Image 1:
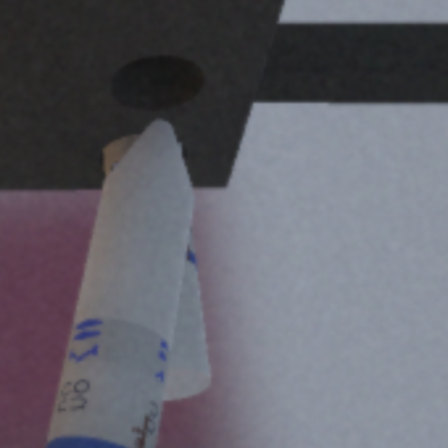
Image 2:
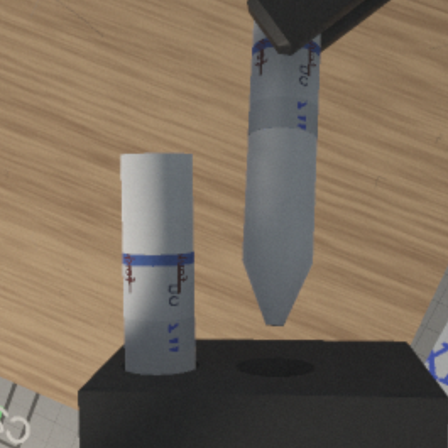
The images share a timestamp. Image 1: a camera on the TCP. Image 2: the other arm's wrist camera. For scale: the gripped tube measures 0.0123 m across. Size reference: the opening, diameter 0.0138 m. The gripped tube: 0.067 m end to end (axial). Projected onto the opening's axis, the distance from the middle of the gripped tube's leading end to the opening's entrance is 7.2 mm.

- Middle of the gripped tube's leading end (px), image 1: x=161, y=126
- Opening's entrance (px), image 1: x=156, y=83
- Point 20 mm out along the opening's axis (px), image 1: x=171, y=206
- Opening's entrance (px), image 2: x=275, y=366
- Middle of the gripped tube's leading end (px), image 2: x=274, y=325
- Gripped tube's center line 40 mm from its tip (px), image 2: x=283, y=102
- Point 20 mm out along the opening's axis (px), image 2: x=275, y=251
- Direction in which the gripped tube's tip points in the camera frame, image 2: [-0.06, 0.99, -0.15]
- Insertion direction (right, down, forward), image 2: [0.01, 1.00, 0.10]
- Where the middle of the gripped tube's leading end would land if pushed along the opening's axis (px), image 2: x=274, y=366
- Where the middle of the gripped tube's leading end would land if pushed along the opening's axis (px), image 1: x=156, y=84
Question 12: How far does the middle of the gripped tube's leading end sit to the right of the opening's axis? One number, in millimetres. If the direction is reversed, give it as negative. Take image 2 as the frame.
-0.1
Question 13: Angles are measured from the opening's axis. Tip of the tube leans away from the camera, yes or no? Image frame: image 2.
No
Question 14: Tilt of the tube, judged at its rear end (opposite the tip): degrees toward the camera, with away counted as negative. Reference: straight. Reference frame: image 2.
-15°
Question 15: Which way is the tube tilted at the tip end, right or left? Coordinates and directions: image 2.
Left
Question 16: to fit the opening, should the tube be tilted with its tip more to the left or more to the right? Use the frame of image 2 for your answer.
right
